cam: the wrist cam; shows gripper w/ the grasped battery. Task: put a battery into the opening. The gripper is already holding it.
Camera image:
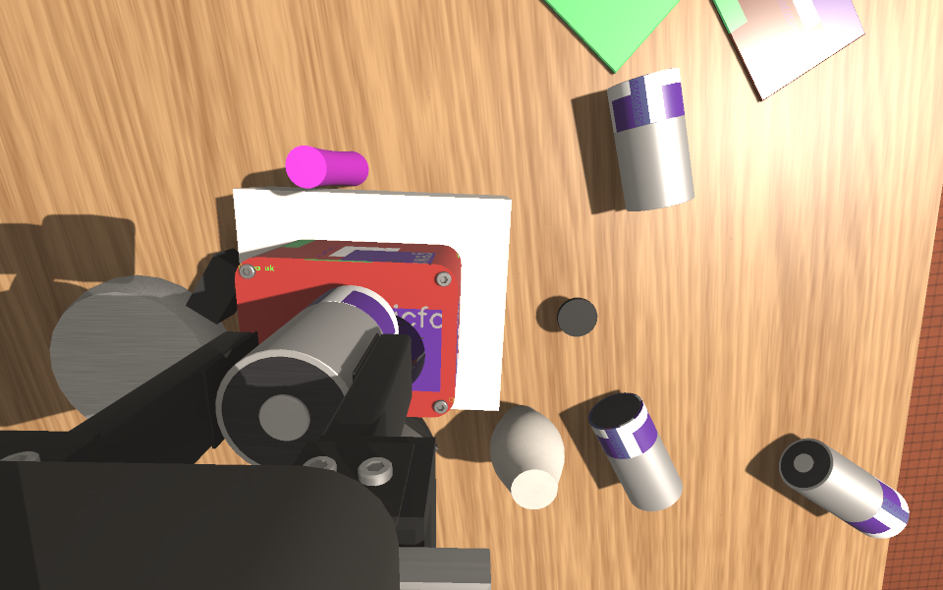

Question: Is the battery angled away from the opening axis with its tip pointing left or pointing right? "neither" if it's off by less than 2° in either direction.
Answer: neither
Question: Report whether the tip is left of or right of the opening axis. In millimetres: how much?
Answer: 7.1 mm left
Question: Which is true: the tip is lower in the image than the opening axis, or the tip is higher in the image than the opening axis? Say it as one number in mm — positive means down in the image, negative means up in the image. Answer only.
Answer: -14.4
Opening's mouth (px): x=381, y=354
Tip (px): x=353, y=329
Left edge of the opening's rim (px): x=337, y=354
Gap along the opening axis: 11.7 mm
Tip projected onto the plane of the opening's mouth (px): x=360, y=319
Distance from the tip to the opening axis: 16.1 mm
